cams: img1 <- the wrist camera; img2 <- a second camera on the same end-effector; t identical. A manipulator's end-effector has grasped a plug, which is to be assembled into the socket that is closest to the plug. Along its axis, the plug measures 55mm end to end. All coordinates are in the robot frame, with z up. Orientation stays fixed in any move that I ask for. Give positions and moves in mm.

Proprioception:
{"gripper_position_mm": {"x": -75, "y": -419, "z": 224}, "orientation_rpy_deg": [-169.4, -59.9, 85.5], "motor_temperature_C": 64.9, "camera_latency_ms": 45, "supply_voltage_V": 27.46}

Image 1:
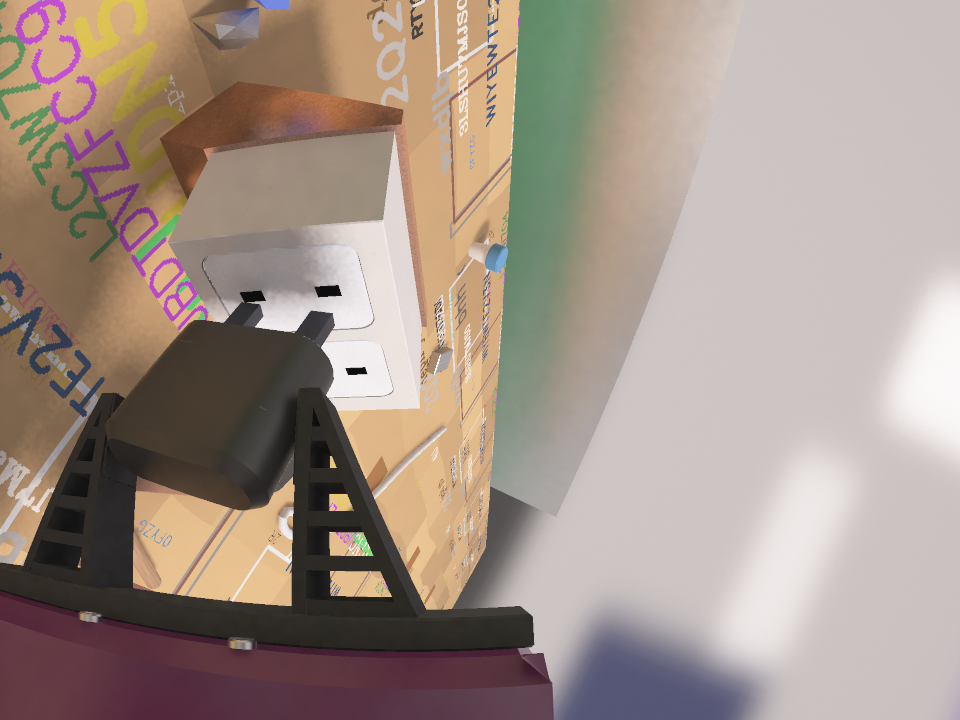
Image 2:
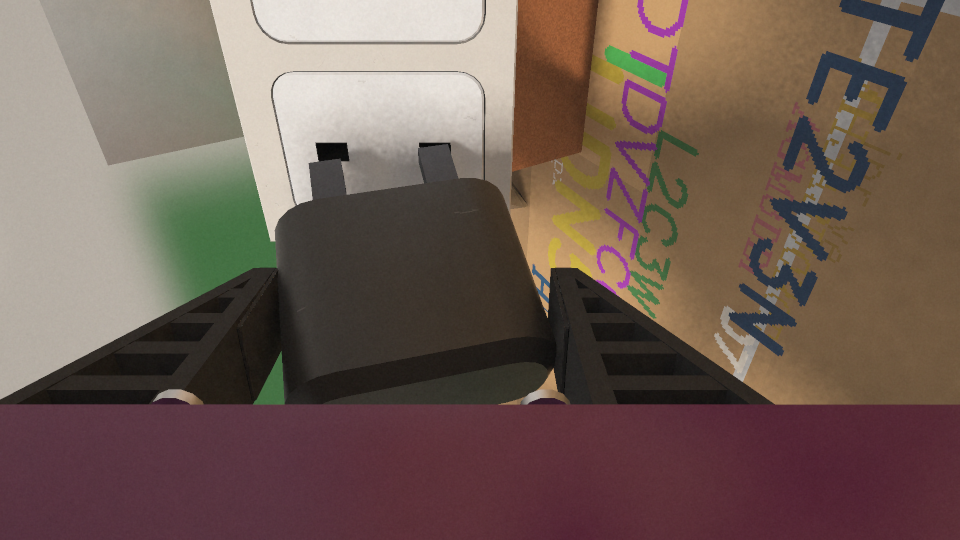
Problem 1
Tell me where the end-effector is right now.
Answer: {"x": -75, "y": -419, "z": 224}
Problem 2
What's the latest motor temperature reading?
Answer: 64.9 C
